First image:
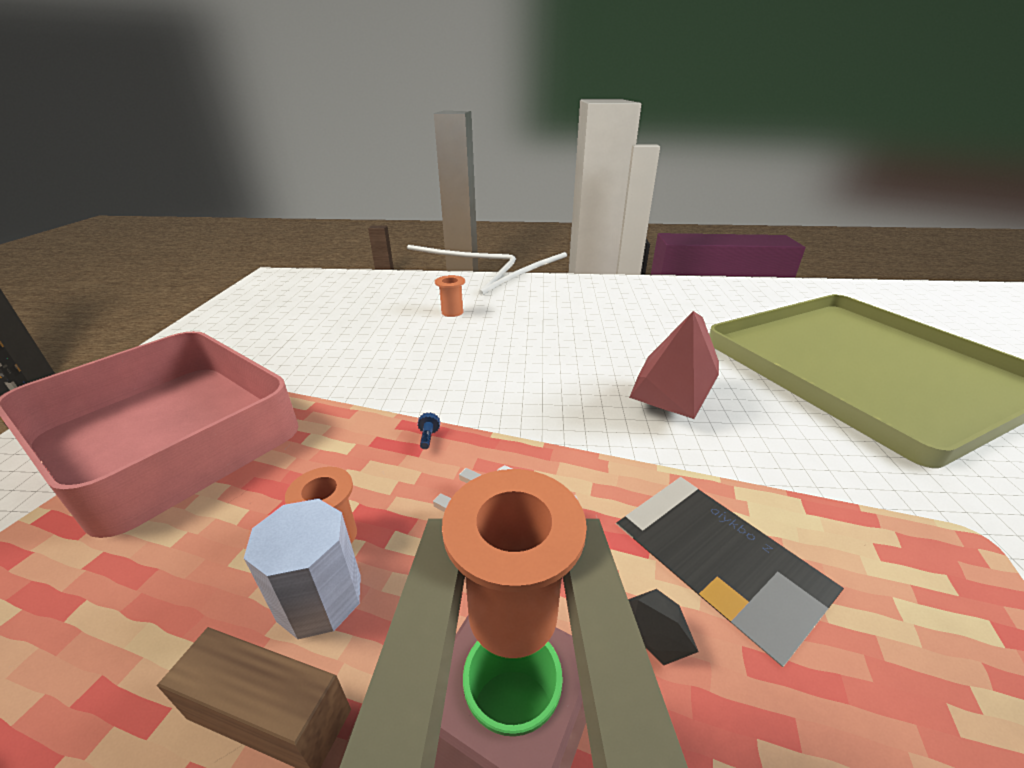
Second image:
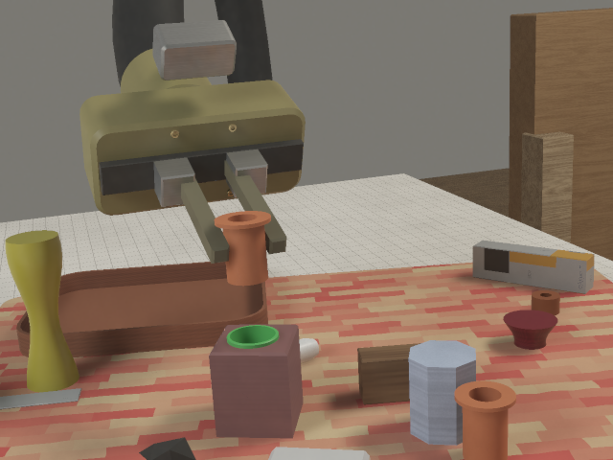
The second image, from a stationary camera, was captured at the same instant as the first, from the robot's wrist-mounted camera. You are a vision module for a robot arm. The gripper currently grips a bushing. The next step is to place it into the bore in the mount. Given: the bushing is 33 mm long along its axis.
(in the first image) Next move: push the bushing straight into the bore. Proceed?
Yes. It's lined up and straight, so slide it straight in.
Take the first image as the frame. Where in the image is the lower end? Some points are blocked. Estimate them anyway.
(513, 611)
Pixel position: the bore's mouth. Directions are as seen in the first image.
(512, 673)
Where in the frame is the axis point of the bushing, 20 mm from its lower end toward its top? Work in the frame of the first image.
(513, 559)
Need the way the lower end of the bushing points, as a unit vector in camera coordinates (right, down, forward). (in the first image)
[-0.01, 0.84, 0.54]
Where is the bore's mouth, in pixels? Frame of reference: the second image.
(252, 334)
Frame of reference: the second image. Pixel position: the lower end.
(247, 278)
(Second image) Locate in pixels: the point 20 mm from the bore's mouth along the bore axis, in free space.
(249, 299)
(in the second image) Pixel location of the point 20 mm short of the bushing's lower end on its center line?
(244, 242)
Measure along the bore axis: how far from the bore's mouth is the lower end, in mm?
31.2 mm
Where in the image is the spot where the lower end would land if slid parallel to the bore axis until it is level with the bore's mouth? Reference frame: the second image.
(252, 334)
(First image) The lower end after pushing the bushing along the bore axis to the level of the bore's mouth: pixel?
(513, 674)
